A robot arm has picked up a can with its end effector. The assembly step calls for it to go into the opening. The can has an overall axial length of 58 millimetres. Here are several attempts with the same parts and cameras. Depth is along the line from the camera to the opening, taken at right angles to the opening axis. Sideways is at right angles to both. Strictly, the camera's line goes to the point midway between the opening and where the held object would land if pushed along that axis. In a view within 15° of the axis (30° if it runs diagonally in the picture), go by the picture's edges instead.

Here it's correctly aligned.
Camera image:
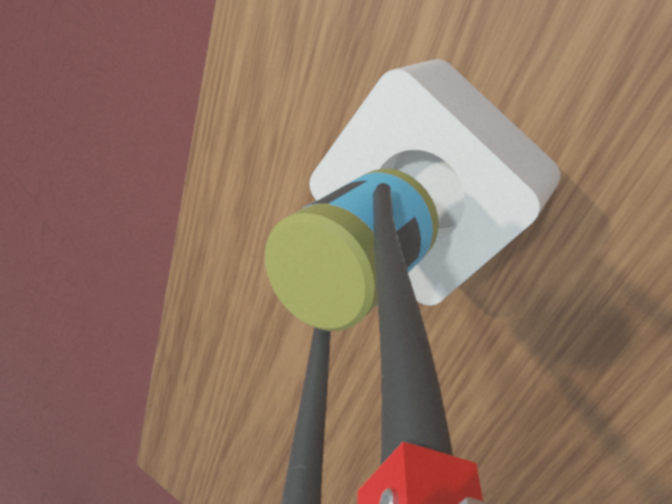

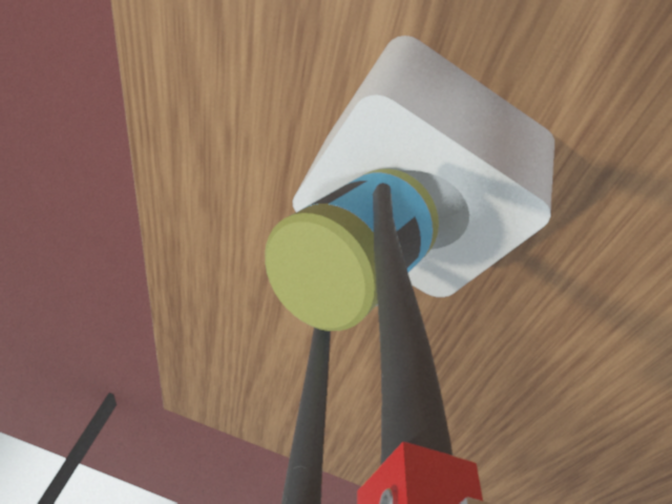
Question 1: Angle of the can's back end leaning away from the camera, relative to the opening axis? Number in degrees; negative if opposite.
-17
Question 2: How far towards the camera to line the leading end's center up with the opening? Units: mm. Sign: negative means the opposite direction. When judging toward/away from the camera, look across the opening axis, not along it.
-1.5
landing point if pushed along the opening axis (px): (396, 203)

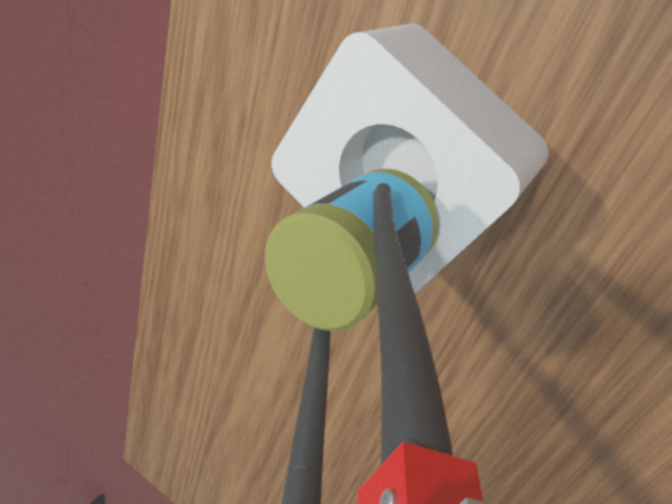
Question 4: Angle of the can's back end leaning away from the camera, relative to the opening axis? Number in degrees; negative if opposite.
-2
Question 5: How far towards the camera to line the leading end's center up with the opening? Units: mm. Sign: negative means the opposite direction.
7.3
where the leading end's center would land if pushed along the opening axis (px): (392, 216)

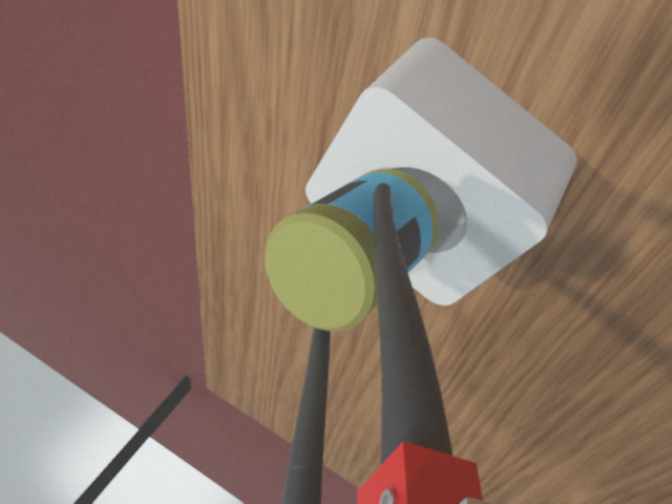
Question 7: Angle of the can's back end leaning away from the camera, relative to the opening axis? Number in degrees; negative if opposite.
-16
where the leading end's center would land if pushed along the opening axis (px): (402, 202)

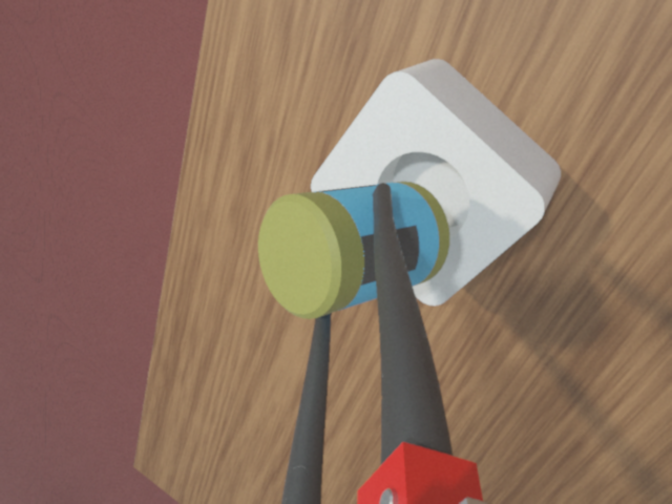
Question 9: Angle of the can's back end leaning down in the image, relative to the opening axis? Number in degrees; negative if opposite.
-9
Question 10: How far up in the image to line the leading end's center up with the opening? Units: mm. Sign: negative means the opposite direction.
2.8
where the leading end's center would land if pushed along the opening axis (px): (433, 208)

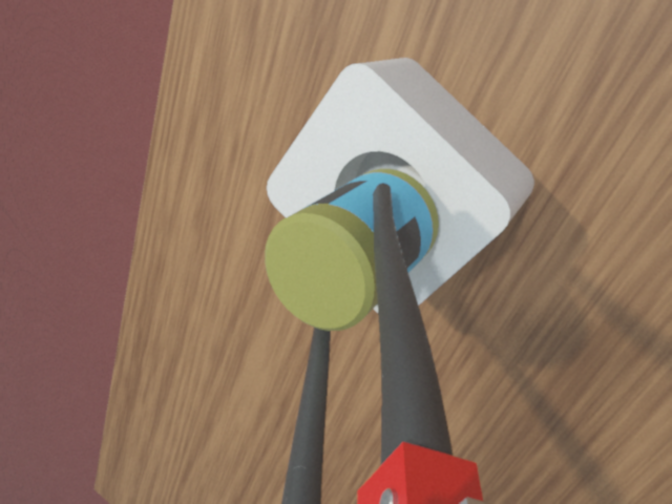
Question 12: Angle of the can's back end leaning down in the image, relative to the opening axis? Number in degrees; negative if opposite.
2
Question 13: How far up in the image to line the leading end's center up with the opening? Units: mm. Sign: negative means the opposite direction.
4.1
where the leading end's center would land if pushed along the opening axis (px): (393, 215)

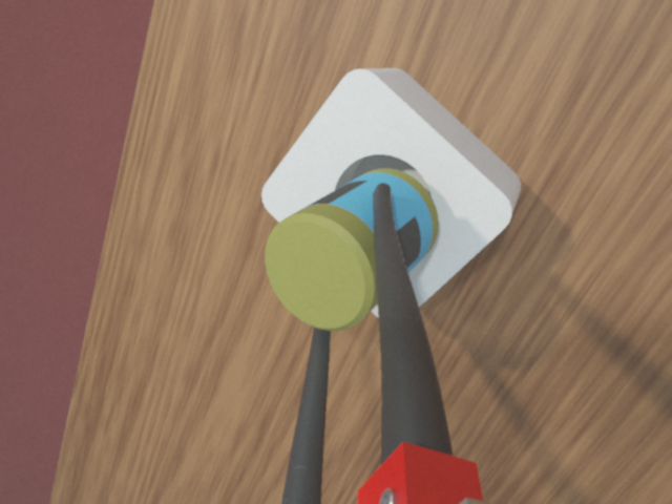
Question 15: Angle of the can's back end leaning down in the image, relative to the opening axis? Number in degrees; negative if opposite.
5
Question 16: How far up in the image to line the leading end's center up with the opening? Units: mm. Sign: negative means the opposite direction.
2.5
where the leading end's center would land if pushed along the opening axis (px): (395, 214)

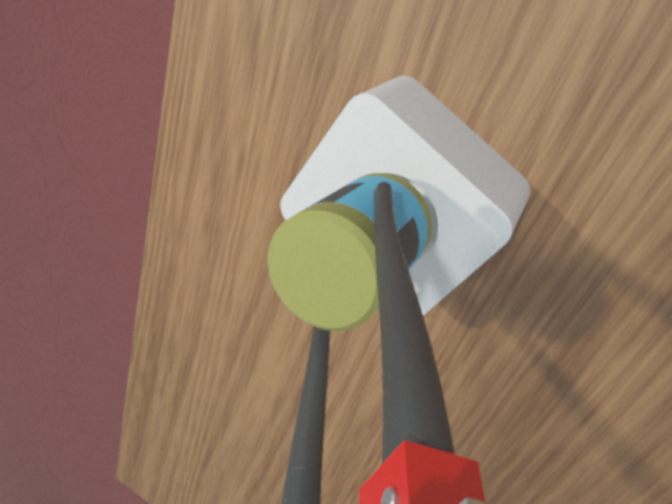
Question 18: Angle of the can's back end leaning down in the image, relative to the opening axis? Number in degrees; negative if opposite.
-5
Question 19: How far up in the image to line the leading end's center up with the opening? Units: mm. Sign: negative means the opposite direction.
-6.2
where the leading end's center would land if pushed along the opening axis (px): (397, 207)
